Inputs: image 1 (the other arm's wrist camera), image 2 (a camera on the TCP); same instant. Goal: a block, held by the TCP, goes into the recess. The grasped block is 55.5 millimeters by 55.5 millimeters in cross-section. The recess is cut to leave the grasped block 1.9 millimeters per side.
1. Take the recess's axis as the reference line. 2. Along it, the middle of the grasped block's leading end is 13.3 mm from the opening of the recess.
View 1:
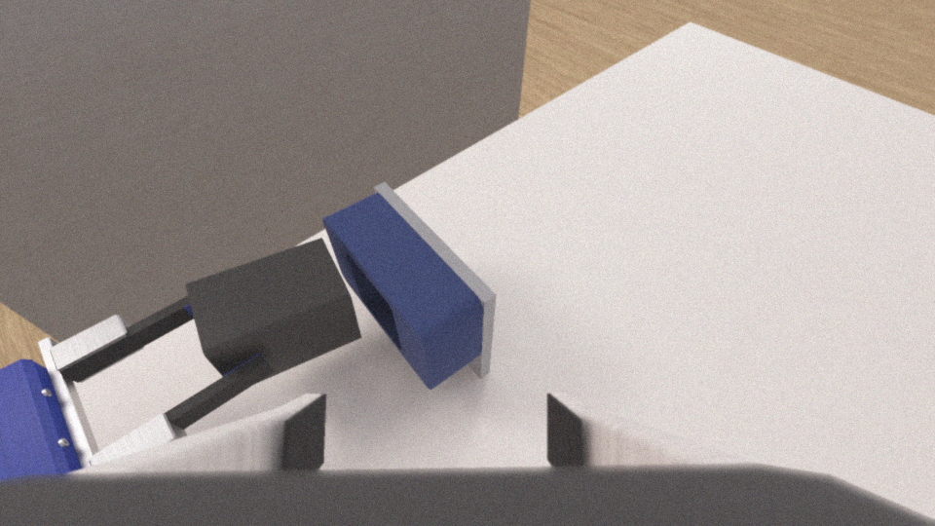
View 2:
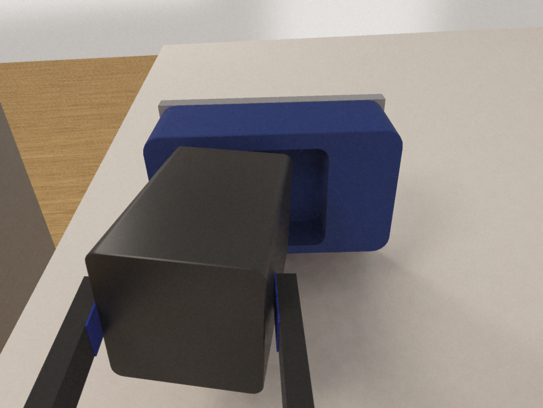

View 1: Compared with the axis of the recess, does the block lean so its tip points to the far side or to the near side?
Near side
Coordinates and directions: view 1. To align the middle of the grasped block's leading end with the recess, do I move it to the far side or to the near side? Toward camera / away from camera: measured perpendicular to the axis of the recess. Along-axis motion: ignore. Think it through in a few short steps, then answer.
View 1: tip at (342,288), recess at (374,303)
View 2: tip at (233,202), recess at (270,201)
Let g be the gap along the axis, d the offset away from view 1's camera, and s the offset downward in view 1
s ≈ -19.5 mm
In view 1 it looks 13.6 mm out along the axis: 0.98 g + 0.17 d + 0.01 s = 13.6
In view 2 it looks 0.2 mm out along the axis: 0.53 g + 0.69 d + 0.48 s = 0.2
Solving: g = 13.5 mm, d = 3.5 mm
Answer: Near side
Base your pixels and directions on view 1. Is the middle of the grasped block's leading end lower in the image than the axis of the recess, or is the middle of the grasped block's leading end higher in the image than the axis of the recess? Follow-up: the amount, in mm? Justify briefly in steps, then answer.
Tip at (342,288), recess at (374,303)
Gap along the axis ≈ 13.3 mm
Pushed straight in, it lands at (359,279)
Its miss has a component of 28.1 px toward the top of the picture
Scale that way ≈ 1.44 px/mm
Offset = 28.1 / 1.44 = 19.5 mm
Answer: Higher, 19.5 mm
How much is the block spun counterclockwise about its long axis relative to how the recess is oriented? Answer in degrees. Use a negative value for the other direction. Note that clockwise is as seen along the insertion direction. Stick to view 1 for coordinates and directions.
-3
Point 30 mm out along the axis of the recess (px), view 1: (335,326)
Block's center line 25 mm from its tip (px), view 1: (306,302)
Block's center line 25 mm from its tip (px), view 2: (221,230)
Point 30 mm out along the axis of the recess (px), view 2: (271,235)
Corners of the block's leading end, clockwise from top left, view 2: (173,145), (292,154), (287,253), (183,243)
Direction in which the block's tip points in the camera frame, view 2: [0.13, -0.50, 0.86]
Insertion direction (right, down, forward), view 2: [-0.01, -0.54, 0.84]
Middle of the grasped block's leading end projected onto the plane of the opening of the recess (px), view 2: (235,188)
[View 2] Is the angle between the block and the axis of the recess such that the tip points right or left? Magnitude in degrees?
Right, 8 degrees
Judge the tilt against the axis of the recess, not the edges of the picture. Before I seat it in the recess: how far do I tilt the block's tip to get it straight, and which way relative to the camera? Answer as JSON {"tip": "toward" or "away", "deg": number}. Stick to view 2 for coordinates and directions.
{"tip": "toward", "deg": 2}
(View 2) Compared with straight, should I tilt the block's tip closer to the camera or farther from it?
Closer to the camera.
